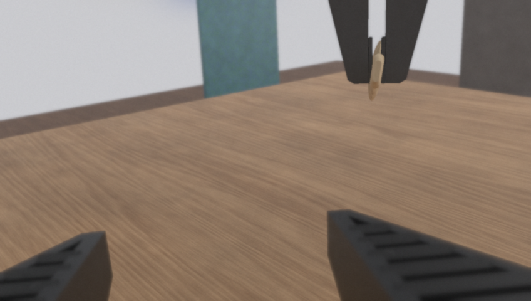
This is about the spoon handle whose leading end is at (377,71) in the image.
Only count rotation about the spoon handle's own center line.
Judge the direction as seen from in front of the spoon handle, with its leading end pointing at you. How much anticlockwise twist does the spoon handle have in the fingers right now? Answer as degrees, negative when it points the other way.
-8
